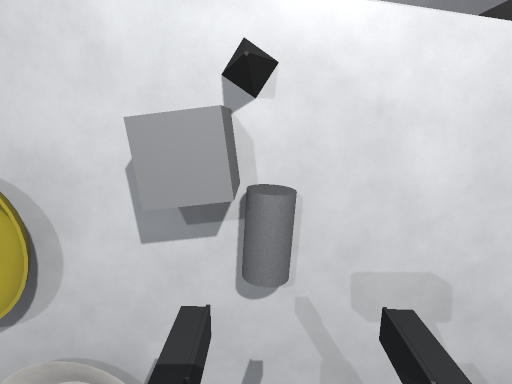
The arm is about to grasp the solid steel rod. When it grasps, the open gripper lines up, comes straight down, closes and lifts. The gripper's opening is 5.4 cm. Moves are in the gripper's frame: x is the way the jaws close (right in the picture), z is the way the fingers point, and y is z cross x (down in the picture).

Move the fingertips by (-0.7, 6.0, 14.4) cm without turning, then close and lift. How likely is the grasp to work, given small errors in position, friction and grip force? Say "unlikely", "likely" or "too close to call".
too close to call
